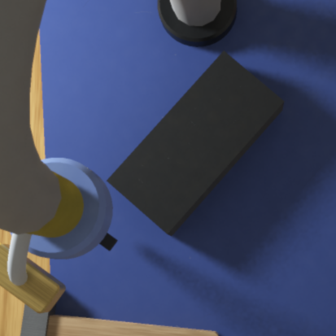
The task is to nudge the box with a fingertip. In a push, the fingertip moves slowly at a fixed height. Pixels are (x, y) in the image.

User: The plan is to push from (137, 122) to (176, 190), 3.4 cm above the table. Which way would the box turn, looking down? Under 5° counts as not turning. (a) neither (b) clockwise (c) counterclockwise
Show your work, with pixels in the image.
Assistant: In the image, it goes mostly down.
The center of mass is at (197, 144).
The push's line passes left of the center of mass.
Pushing down, left of the center of mass, turns it counterclockwise.
Answer: c
